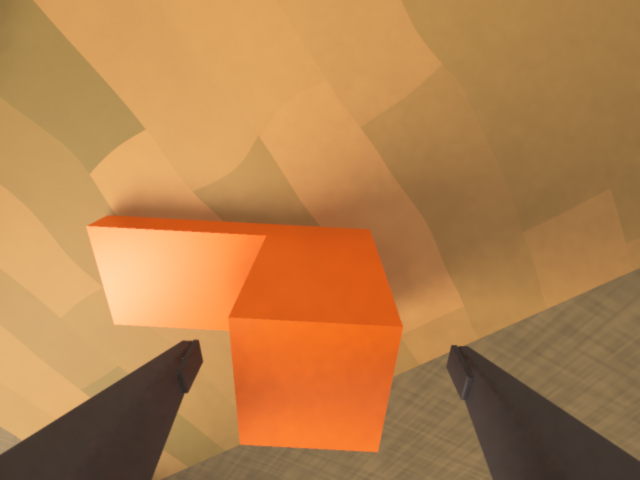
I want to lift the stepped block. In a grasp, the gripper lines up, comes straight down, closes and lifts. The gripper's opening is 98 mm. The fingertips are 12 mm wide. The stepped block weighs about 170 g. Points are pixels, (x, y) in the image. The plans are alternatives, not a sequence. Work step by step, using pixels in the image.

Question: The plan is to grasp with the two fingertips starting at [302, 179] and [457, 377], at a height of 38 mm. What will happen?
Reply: Way in: clear.
The fingers overlap it by 27 mm from their tips.
They meet a corner or a slope.
That's too steep for friction to hold.
Answer: It slips out as the fingers close.

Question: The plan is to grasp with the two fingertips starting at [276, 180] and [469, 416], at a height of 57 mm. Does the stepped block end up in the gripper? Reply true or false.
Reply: Way in: clear.
The fingers overlap it by 8 mm from their tips.
They meet a corner or a slope.
That's too steep for friction to hold.
Answer: false
